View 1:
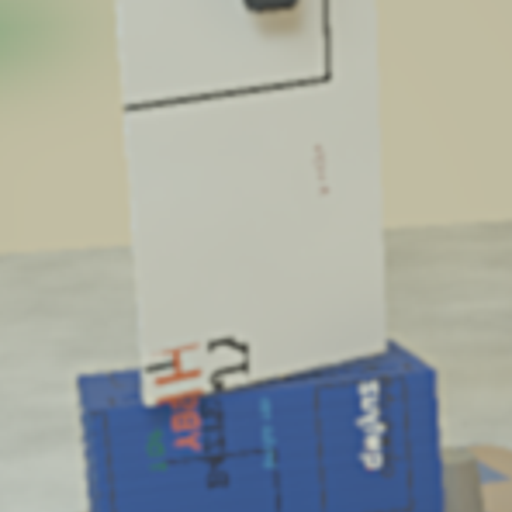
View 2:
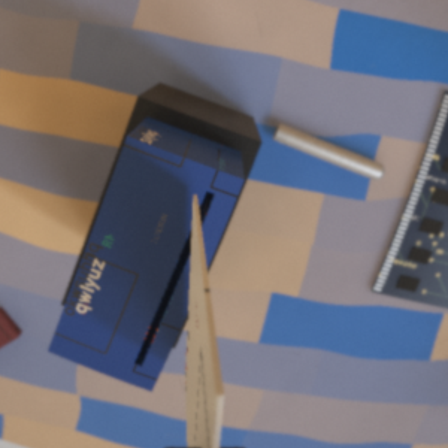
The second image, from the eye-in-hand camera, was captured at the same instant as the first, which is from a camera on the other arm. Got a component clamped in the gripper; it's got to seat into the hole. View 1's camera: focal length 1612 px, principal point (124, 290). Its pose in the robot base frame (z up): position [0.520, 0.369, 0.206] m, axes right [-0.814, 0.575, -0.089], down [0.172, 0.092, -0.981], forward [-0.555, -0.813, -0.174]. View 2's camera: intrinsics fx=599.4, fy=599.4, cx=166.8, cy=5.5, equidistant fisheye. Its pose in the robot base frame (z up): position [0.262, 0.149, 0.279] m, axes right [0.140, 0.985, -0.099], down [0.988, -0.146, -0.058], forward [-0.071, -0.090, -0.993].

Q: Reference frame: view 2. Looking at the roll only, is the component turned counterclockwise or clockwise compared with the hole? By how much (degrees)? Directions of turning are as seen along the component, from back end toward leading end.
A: Counterclockwise, 18°
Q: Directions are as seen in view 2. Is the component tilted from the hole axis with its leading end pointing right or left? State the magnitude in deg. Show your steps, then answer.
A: Leading end at (190, 291)
50 mm back along its center line: (197, 401)
If it were straight, that would be at (173, 395)
The difference has a component of 25.0 px right
At about 5.47 px/mm, that's 25.0 / 5.47 = 4.6 mm
Its back end leans asin(4.6 / 50) = 5° that way, so its leading end points left
Final answer: Left, 5°
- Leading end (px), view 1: (269, 377)
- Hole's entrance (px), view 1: (260, 381)
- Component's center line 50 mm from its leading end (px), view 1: (256, 123)
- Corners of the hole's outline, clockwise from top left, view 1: (123, 396), (393, 364), (396, 367), (125, 398)
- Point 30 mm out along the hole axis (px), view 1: (249, 232)
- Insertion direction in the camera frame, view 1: [0.09, 0.98, 0.17]
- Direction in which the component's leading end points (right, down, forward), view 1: [0.07, 0.96, 0.26]
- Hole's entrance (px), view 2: (172, 284)
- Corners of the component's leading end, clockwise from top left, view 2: (193, 199), (196, 199), (188, 371), (185, 371)
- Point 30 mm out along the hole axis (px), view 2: (159, 337)
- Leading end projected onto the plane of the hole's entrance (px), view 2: (191, 288)
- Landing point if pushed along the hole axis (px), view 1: (270, 386)
